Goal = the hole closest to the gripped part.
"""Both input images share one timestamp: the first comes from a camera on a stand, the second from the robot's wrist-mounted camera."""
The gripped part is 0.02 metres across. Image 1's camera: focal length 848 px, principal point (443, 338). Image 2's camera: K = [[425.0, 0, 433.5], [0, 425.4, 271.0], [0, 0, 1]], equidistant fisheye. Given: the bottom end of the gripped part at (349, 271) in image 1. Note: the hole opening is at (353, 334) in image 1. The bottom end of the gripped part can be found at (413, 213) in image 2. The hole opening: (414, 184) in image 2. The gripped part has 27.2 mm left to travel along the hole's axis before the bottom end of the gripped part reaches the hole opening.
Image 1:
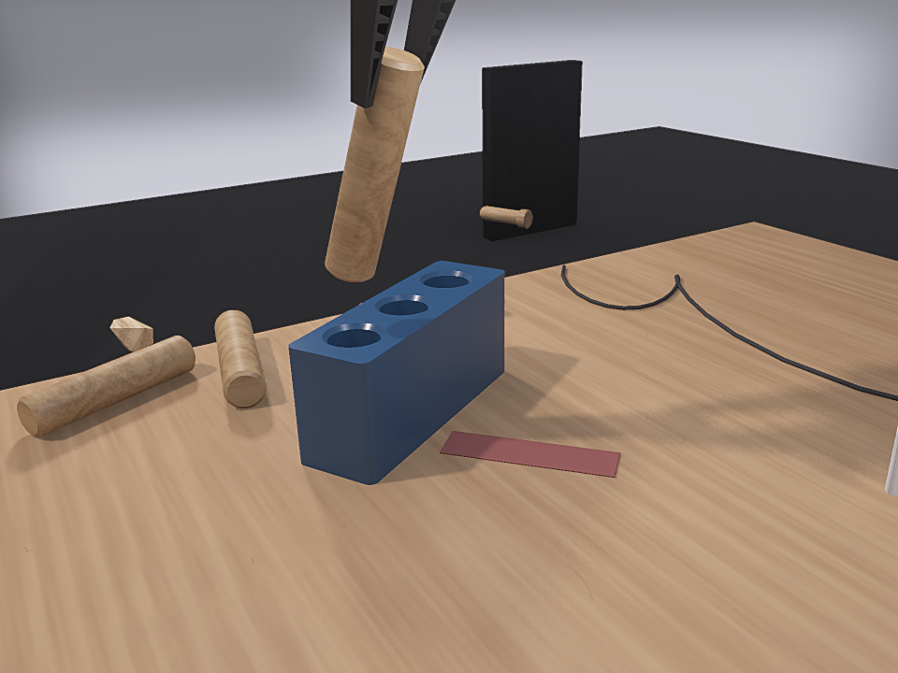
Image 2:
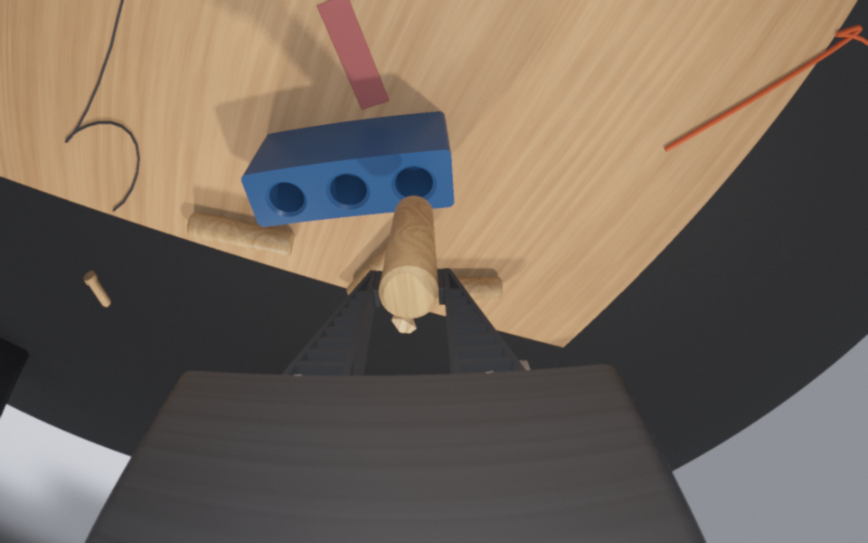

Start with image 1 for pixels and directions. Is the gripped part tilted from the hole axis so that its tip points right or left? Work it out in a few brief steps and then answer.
Tip at (349, 271)
50 mm back along its center line: (375, 154)
If it were straight, that would be at (339, 144)
The difference has a component of 34.0 px right
At about 2.71 px/mm, that's 34.0 / 2.71 = 12.5 mm
Its back end leans asin(12.5 / 50) = 14° that way, so its tip points left
Answer: Left

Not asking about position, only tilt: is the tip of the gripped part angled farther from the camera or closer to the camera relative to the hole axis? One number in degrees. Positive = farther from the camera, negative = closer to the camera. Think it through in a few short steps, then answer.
If it were straight, the gripped part would be seen about 72° from end-on
It's seen about 61° from end-on
Its back end leans 72 - 61 = 11° closer to the camera, so its tip points farther from the camera
Answer: 11
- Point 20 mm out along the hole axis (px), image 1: (350, 288)
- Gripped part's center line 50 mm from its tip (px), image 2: (411, 251)
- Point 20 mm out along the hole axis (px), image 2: (414, 205)
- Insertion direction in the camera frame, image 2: [-0.04, -0.70, 0.71]
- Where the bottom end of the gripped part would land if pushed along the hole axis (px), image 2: (413, 185)
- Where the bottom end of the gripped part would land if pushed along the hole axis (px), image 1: (353, 334)
